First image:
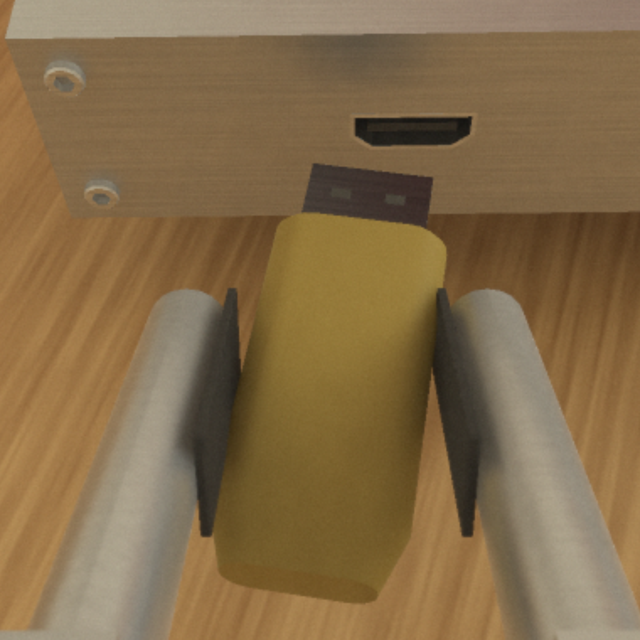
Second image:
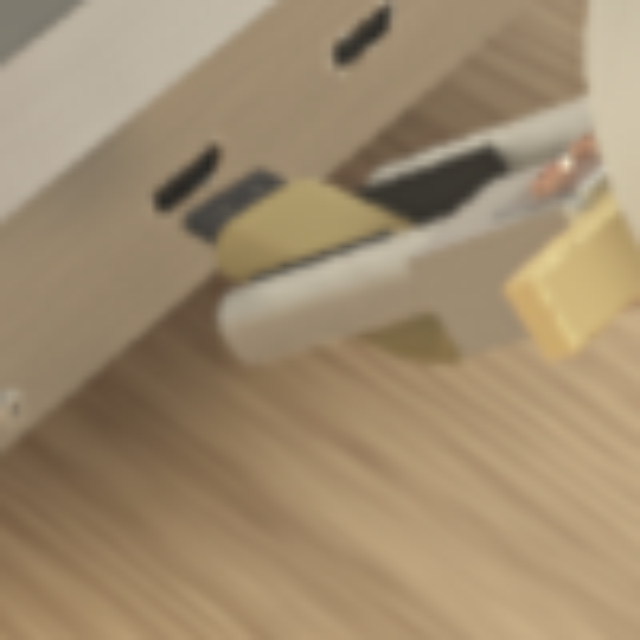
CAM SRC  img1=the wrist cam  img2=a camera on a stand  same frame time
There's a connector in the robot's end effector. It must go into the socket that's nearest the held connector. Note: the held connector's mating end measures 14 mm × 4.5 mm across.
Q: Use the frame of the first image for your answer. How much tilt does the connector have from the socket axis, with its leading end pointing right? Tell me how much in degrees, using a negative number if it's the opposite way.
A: 9
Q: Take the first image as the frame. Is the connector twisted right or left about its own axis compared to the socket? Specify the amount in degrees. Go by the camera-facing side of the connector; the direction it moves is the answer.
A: right, 1°
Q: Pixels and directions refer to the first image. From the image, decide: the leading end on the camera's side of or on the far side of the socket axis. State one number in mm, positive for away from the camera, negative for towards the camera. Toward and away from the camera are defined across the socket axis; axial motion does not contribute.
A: -3.0
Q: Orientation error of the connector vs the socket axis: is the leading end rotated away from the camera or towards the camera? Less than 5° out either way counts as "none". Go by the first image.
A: none
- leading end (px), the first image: x=372, y=182
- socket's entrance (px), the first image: x=412, y=131
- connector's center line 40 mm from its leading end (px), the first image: x=314, y=491
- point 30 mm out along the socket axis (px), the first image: x=423, y=332
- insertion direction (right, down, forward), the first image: [0.00, -0.85, 0.53]
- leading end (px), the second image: x=221, y=204
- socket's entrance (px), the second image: x=187, y=181
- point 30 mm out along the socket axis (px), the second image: x=362, y=235
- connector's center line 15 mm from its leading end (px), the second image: x=297, y=240
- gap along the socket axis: 10.7 mm
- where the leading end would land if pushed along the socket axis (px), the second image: x=159, y=185
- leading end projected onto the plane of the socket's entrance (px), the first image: x=370, y=116
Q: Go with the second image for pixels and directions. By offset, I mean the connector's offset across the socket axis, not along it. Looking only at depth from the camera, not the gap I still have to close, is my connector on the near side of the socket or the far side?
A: It's on the near side.
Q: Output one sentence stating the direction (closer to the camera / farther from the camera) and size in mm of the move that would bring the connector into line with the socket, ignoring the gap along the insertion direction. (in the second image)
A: Move it 5.6 mm farther from the camera.
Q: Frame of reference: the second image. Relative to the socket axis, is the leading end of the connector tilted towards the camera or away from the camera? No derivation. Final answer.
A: away
